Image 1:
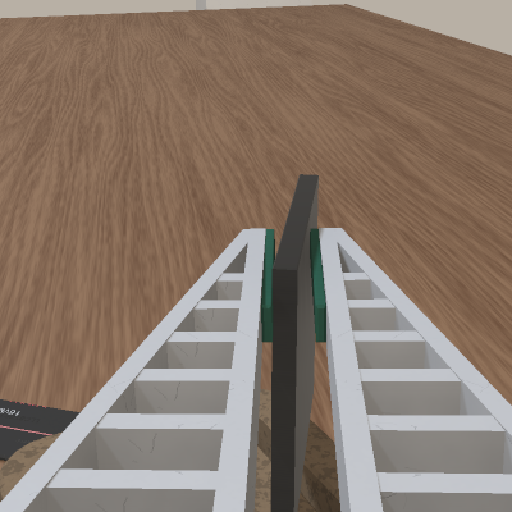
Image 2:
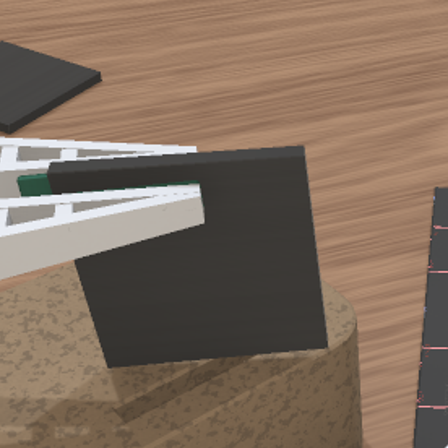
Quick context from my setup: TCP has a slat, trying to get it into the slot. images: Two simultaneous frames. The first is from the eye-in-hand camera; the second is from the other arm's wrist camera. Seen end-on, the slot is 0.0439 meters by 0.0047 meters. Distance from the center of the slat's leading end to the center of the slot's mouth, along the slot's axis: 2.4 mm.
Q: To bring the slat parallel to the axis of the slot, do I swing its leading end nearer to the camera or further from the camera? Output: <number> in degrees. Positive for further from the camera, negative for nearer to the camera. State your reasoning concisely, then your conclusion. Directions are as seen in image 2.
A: Leading end at [220, 352]
30 mm back along its center line: [194, 233]
If it were straight, that would be at [200, 231]
The difference has a component of 1.7 px nearer to the camera
At about 3.2 px/mm, that's 1.7 / 3.2 = 0.5 mm
Its tail end leans asin(0.5 / 30) = 1° that way, so its leading end points further from the camera
Final answer: -1
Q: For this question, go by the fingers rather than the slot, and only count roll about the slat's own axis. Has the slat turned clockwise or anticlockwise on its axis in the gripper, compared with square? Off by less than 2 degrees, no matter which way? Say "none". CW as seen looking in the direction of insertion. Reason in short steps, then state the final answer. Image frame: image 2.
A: Across its leading end, its midline runs from [109, 362] to [328, 342]
Square in the fingers, that would run from [108, 370] to [327, 335]
So it's rolled about 6° clockwise
Final answer: clockwise
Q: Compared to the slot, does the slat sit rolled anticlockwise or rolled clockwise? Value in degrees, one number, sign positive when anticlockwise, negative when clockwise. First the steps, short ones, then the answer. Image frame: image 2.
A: Across its leading end, its midline runs from [109, 362] to [328, 342]
Matched to the slot, that would run from [122, 406] to [307, 304]
So it's rolled about 35° clockwise
Final answer: -35
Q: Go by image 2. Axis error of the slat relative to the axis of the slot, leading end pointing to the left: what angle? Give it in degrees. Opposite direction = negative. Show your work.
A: Leading end at [220, 352]
30 mm back along its center line: [194, 233]
If it were straight, that would be at [200, 231]
The difference has a component of 6.6 px to the left
At about 5.72 px/mm, that's 6.6 / 5.72 = 1.2 mm
Its tail end leans asin(1.2 / 30) = 2° that way, so its leading end points to the right
Final answer: -2
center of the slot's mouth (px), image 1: [295, 467]
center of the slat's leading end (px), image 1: [294, 455]
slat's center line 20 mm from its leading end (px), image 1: [296, 357]
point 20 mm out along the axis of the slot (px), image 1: [294, 367]
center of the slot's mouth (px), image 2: [221, 361]
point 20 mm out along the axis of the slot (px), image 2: [209, 284]
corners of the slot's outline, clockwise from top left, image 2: [114, 406], [304, 309], [317, 320], [127, 420]
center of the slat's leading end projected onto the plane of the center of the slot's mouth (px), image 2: [221, 361]
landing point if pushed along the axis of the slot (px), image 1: [295, 467]
